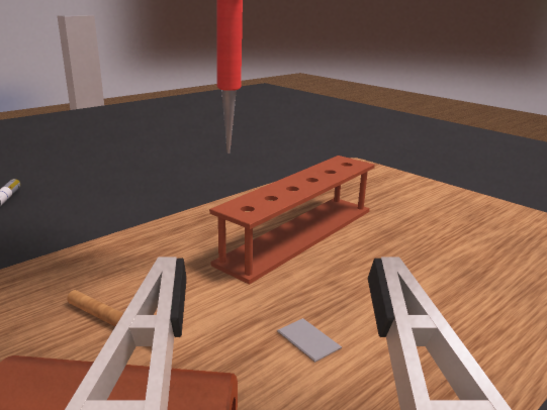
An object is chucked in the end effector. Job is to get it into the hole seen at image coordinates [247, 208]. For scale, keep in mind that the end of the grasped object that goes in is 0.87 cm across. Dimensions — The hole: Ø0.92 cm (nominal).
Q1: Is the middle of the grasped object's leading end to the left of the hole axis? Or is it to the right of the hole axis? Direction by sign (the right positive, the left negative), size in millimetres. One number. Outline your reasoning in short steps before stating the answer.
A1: Bottom at (228, 152), hole at (247, 208)
Gap along the axis ≈ 38.2 mm
Pushed straight in, it lands at (229, 210)
Its miss has a component of 18.4 px to the left
Scale that way ≈ 1.56 px/mm
Offset = 18.4 / 1.56 = 11.8 mm
Answer: -11.8

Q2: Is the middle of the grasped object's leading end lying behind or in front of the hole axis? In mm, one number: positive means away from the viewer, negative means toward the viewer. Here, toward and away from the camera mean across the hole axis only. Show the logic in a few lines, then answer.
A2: Bottom at (228, 152), hole at (247, 208)
Gap along the axis ≈ 38.2 mm
Pushed straight in, it lands at (229, 210)
Its miss has a component of 1.3 px toward the viewer
Scale that way ≈ 0.63 px/mm
Offset = 1.3 / 0.63 = 2.1 mm
Answer: -2.1
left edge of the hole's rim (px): (240, 209)
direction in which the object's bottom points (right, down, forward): [-0.02, 0.90, 0.44]
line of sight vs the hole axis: 66°
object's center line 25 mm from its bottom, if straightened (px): (228, 111)
